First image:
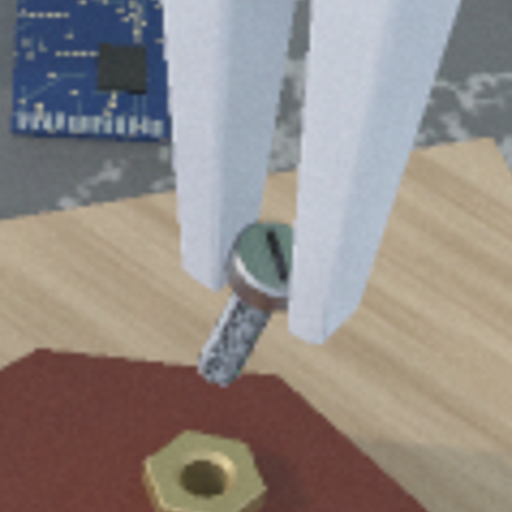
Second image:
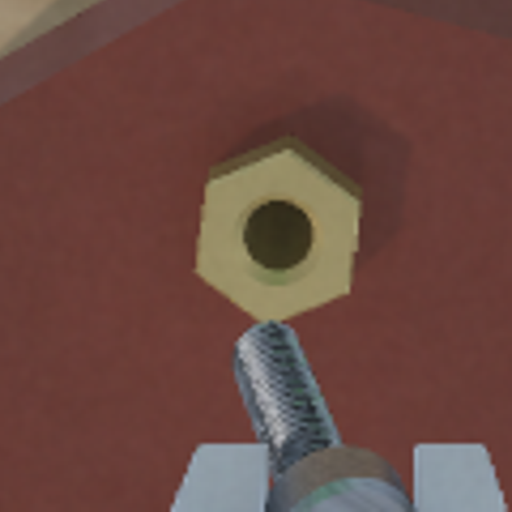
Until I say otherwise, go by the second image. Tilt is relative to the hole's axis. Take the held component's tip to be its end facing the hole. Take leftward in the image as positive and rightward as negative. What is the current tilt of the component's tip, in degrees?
15.7°

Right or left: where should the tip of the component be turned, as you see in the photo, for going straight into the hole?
right

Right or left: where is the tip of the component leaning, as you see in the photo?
left
